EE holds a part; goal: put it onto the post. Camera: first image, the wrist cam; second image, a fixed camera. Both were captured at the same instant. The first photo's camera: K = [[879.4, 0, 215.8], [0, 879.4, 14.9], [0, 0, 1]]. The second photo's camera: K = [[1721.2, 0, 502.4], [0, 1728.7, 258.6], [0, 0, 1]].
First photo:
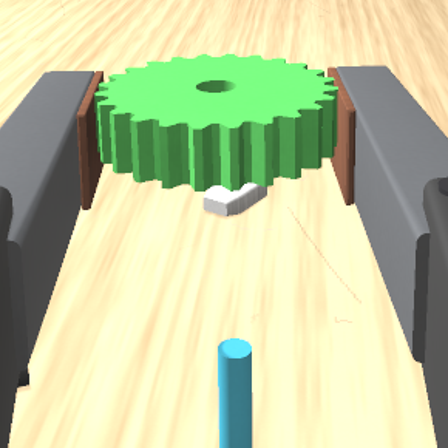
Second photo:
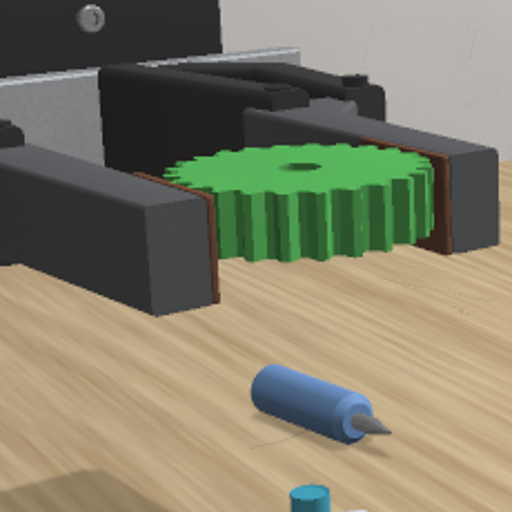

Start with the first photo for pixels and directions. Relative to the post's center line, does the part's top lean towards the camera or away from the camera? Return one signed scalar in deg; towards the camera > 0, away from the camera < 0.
0
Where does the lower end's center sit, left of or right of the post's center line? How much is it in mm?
Left, 2.2 mm
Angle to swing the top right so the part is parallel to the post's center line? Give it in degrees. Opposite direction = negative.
1
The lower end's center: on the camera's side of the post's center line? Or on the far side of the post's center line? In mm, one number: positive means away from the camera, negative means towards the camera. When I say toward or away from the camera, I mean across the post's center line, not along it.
-2.2
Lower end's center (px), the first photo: [217, 141]
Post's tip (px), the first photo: [234, 348]
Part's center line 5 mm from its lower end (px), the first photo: [216, 110]
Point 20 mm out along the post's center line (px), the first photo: [233, 235]
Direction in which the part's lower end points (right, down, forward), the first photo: [0.03, 0.97, 0.23]
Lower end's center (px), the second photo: [301, 230]
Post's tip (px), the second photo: [309, 491]
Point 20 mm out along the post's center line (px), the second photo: [302, 354]
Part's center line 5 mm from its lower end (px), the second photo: [300, 194]
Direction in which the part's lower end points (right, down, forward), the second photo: [0.01, 0.97, 0.24]
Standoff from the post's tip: 36.6 mm
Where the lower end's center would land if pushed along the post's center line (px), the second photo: [314, 483]
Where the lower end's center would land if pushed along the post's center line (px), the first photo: [221, 356]
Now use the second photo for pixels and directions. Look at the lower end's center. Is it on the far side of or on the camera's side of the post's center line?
Far side
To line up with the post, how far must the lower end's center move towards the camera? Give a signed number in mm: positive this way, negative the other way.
3.0
